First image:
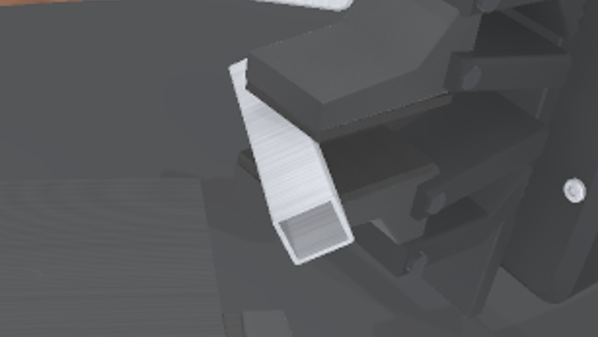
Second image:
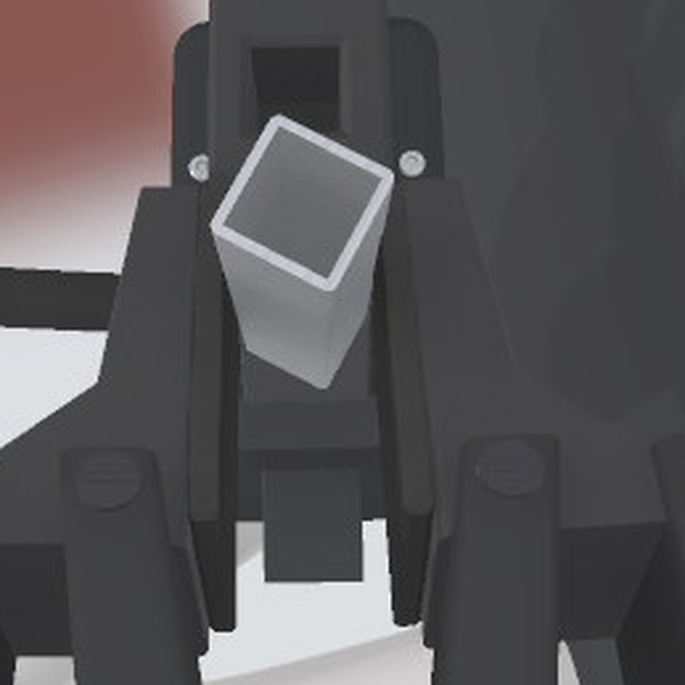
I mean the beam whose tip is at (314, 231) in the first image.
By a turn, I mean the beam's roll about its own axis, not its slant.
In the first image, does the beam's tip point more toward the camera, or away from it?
Toward
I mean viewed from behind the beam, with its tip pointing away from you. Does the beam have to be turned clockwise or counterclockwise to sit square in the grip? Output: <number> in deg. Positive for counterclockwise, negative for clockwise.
30
